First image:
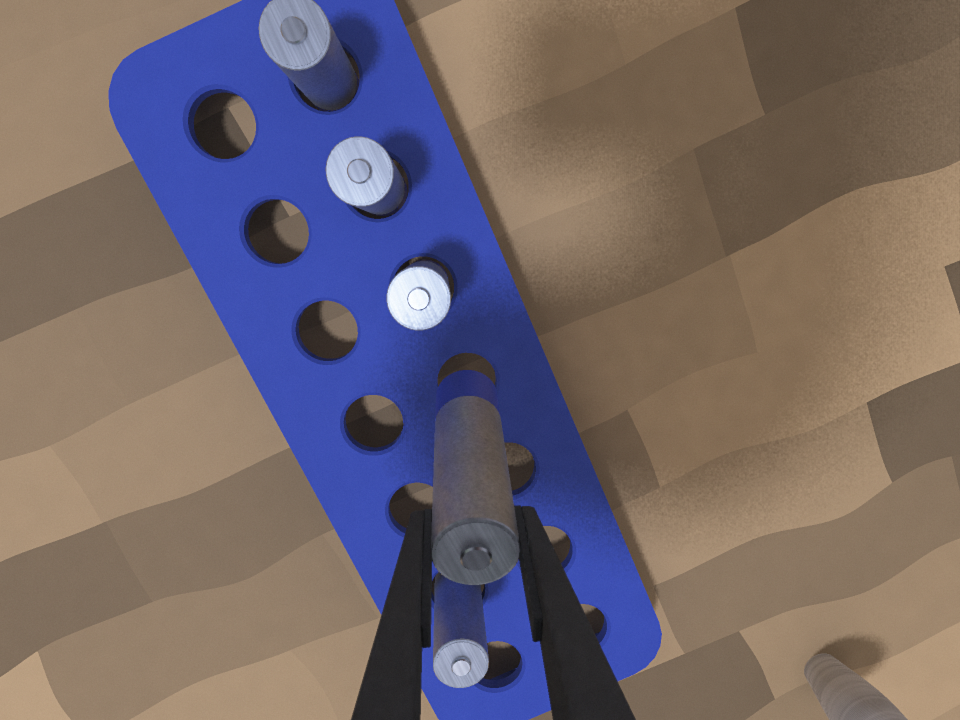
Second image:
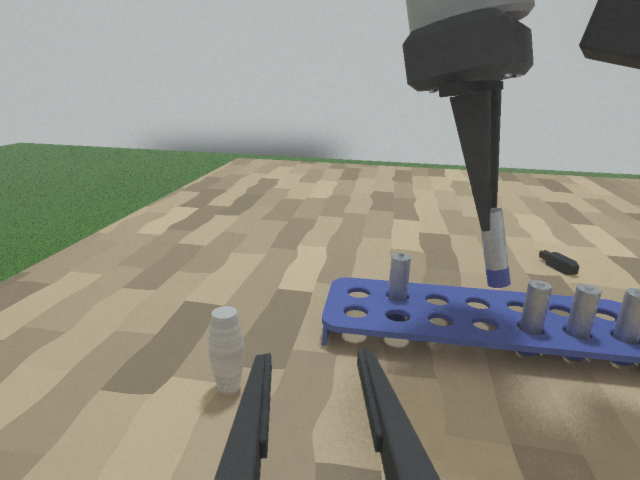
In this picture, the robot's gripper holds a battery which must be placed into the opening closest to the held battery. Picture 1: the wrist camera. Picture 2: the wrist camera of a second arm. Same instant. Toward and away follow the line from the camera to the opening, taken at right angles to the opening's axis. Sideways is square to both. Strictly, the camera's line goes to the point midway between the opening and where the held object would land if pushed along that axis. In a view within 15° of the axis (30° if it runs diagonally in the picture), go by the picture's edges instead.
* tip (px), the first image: (466, 396)
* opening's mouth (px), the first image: (467, 382)
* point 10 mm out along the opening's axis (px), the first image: (468, 391)
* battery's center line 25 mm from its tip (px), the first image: (470, 459)
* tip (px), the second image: (499, 284)
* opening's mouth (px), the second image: (485, 323)
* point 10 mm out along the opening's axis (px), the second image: (487, 310)
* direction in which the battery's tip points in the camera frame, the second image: [0.19, 0.96, 0.20]
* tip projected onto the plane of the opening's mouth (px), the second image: (491, 323)
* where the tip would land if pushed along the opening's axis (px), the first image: (462, 369)
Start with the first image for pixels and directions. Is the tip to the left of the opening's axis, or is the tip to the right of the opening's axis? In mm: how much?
1 mm left
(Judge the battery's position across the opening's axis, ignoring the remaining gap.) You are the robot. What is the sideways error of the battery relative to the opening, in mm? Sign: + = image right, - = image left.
-1 mm
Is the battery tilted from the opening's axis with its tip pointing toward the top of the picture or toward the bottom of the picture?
up
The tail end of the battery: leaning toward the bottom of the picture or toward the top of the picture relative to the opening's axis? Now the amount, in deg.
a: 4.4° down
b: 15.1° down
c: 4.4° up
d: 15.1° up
b
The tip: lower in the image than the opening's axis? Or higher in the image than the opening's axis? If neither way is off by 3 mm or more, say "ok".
higher
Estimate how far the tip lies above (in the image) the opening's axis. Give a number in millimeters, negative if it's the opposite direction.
4
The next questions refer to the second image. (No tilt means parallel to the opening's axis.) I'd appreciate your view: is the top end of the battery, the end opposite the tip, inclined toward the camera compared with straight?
No
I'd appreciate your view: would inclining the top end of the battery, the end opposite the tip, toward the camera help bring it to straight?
Yes
